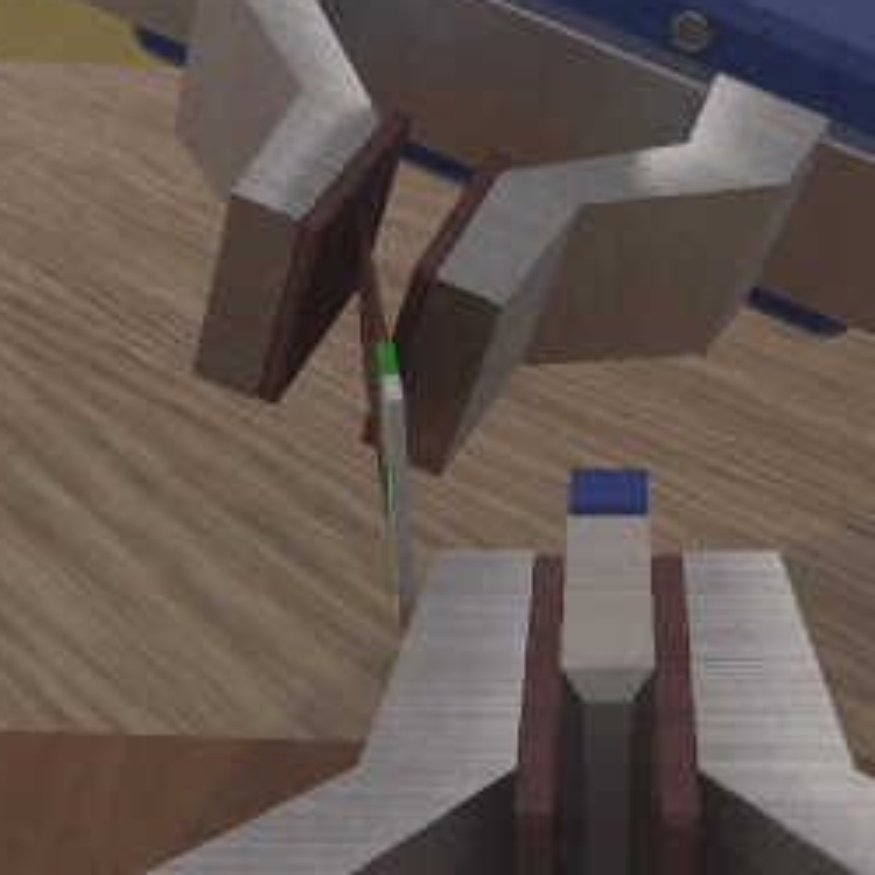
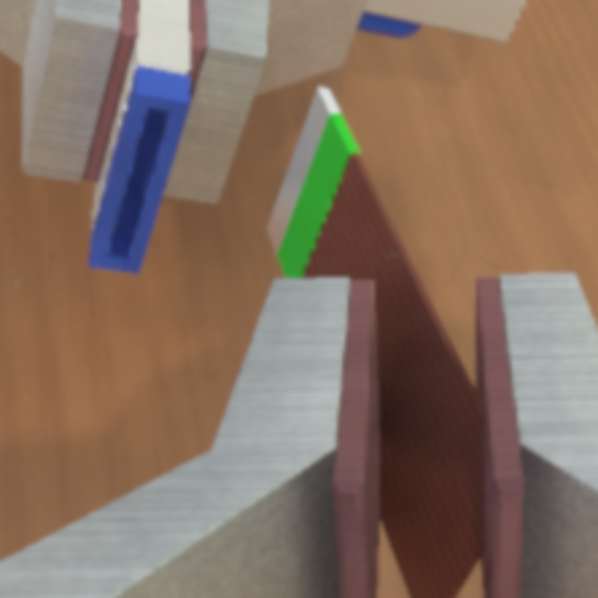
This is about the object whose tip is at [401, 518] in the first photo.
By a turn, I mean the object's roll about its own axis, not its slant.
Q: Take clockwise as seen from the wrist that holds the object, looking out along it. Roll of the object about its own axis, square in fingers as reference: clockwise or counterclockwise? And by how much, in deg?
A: clockwise, 21.7°
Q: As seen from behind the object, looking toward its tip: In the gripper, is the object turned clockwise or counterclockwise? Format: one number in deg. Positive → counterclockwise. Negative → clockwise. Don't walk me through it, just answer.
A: -21.7
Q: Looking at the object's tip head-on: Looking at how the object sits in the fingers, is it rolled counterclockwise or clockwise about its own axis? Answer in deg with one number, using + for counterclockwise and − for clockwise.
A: 21.7
